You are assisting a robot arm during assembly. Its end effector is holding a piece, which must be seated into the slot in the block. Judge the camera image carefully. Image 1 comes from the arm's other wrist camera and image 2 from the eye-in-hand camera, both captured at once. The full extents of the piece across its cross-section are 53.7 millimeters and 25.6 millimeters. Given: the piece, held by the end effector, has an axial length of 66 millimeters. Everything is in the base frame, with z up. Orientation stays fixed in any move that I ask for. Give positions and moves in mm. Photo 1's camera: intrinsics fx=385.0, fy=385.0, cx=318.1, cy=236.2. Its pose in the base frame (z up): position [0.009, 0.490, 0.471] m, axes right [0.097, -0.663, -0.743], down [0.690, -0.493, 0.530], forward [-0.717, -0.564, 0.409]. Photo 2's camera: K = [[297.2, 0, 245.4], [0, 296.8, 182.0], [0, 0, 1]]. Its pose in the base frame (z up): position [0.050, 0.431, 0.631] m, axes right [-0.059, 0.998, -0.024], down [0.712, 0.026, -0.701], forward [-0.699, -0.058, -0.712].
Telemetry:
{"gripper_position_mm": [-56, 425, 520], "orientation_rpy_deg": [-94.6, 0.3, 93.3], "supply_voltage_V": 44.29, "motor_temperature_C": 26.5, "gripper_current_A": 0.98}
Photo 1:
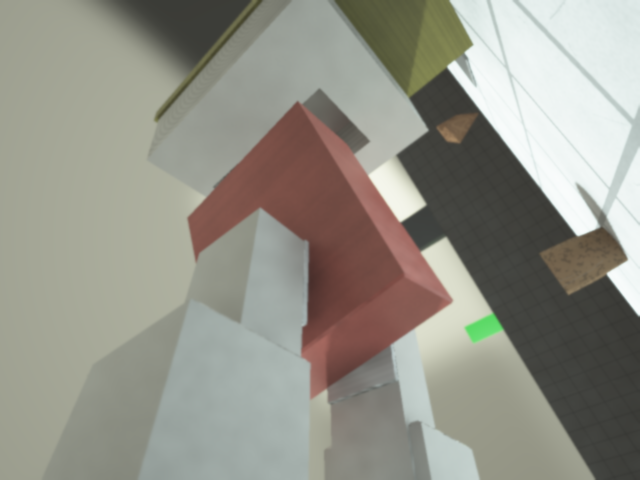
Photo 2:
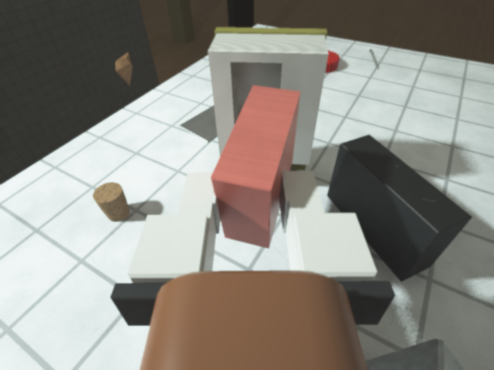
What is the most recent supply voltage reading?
44.29 V
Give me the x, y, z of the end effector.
[-56, 425, 520]
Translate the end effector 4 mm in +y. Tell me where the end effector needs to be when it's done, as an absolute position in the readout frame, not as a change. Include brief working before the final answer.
Now at [-56, 425, 520]
Move by [0, 4, 0]
x: -56 + 0 = -56
y: 425 + 4 = 429
z: 520 + 0 = 520
=> [-56, 429, 520]
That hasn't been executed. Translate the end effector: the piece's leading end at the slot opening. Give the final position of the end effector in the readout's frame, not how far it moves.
[-78, 413, 520]
